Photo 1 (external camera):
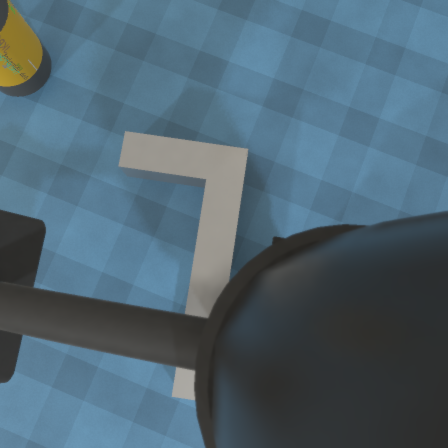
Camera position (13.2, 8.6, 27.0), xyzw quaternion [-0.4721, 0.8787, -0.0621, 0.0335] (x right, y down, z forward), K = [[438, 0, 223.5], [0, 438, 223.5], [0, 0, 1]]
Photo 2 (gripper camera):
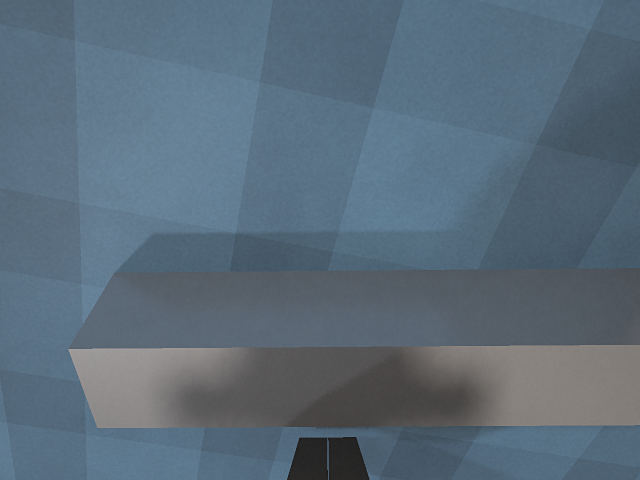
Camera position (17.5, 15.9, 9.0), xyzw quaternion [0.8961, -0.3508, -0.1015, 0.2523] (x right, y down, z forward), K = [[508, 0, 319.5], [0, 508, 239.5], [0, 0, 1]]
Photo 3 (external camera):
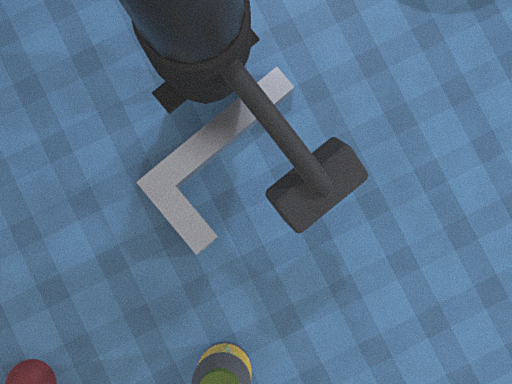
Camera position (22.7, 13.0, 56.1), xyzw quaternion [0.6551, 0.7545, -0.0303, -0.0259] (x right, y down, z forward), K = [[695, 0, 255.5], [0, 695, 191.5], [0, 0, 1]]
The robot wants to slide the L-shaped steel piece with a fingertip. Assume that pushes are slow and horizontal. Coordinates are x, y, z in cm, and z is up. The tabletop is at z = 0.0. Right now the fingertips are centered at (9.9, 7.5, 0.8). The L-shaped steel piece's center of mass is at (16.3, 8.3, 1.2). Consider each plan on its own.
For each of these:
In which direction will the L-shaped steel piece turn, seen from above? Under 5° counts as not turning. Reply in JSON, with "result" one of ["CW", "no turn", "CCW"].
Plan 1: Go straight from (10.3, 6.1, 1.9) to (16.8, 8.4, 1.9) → {"result": "no turn"}
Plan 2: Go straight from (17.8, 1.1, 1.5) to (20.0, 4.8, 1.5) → {"result": "CCW"}
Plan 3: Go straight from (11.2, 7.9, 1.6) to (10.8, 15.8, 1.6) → {"result": "CW"}
